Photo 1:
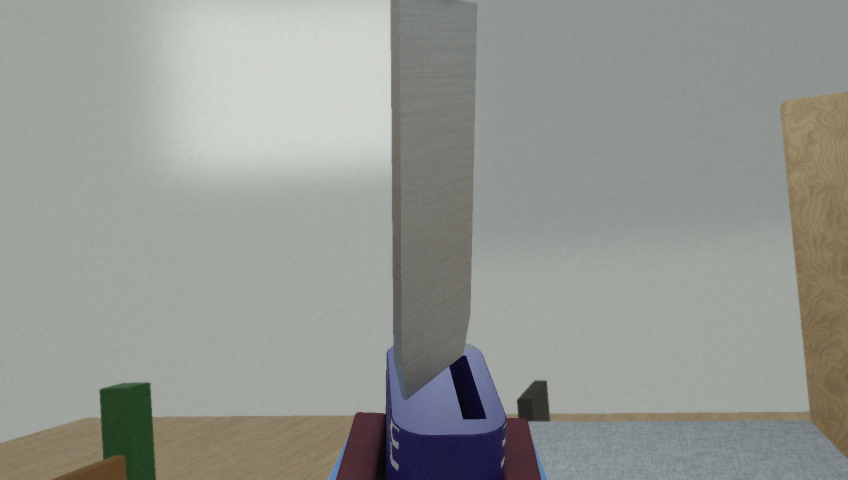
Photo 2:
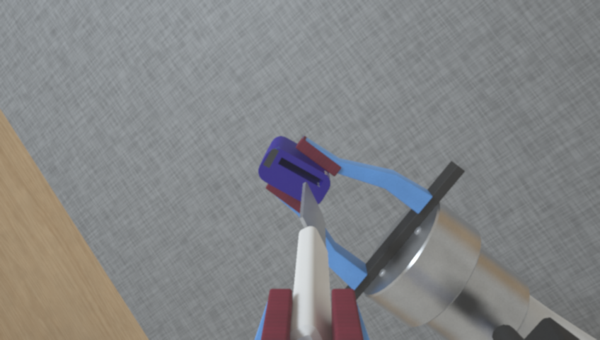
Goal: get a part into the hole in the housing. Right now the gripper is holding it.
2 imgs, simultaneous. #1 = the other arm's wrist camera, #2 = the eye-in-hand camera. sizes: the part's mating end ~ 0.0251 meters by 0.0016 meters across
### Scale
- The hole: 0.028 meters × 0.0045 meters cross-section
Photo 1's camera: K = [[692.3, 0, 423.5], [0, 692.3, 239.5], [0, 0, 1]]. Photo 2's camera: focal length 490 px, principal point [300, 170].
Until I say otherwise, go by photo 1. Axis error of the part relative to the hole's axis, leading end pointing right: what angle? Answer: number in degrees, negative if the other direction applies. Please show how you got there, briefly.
Leading end at [434, 375]
50 mm back along its center line: [437, 96]
If it were straight, that would be at [444, 96]
The difference has a component of 7.1 px left
At about 6.12 px/mm, that's 7.1 / 6.12 = 1.2 mm
Its back end leans asin(1.2 / 50) = 1° that way, so its leading end points right
Answer: 1
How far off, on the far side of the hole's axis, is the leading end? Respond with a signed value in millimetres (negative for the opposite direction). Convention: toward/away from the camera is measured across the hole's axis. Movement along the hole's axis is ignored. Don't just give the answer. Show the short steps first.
Photo 1: leading end at [434, 375], hole at [464, 384]
Photo 2: leading end at [314, 198], hole at [300, 172]
Let g be the gap along the axis, d the offset away from photo 1's camera, and s the offset to the right in photo 1
s ≈ -5.8 mm
In photo 1 it looks 1.2 mm out along the axis: 0.89 g + 0.45 d + 0.01 s = 1.2
In photo 2 it looks 8.8 mm across the axis (right is positive): -0.84 d + 0.54 s = 8.8
Solving: g = 8.6 mm, d = -14.2 mm
Answer: -14.2
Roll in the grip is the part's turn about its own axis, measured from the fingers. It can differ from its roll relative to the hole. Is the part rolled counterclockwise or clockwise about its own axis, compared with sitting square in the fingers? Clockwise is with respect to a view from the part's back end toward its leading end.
counterclockwise
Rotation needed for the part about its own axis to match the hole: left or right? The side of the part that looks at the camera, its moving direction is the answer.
right
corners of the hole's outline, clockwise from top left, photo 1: [446, 355], [466, 355], [487, 419], [463, 419]
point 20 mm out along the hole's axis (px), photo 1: [469, 292]
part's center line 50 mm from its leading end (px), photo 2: [313, 229]
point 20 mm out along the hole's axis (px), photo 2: [300, 180]
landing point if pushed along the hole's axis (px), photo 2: [313, 194]
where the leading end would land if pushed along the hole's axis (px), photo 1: [433, 418]
